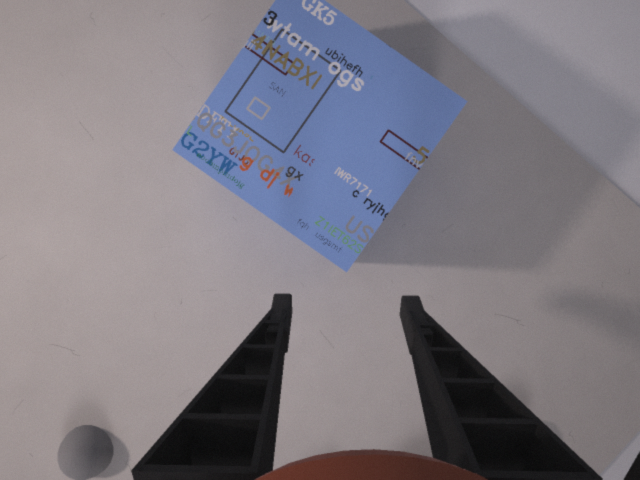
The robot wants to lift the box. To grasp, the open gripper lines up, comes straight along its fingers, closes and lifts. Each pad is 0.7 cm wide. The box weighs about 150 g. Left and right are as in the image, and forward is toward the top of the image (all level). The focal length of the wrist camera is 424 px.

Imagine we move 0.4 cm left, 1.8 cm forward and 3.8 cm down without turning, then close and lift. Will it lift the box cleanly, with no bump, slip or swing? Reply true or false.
false
